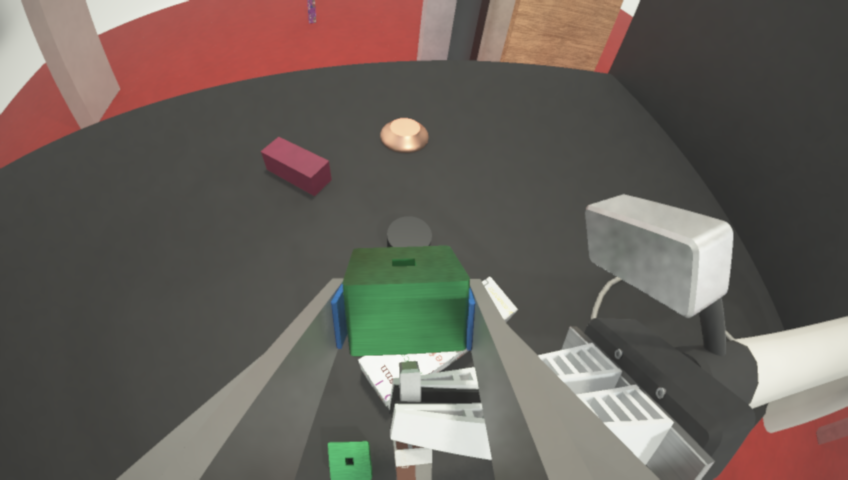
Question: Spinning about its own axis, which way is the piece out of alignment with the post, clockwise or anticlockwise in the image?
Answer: It's out clockwise.
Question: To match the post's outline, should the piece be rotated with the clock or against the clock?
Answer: against
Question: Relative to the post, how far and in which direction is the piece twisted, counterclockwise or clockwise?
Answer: It's twisted 3° clockwise.
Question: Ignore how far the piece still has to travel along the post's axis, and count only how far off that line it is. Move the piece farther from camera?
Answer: No
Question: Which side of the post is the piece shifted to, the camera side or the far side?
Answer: The far side, 3.6 mm.
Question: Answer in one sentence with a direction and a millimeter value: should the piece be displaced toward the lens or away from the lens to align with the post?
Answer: It should be displaced 3.6 mm toward the lens.
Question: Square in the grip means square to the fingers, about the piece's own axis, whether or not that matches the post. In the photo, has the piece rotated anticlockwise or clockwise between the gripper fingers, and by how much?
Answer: It has rotated 6° anticlockwise between the fingers.
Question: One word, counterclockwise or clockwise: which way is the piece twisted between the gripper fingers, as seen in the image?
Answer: counterclockwise
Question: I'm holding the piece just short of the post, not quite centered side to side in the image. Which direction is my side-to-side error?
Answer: Leftward.
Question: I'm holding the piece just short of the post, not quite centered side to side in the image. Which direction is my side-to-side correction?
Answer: Rightward.
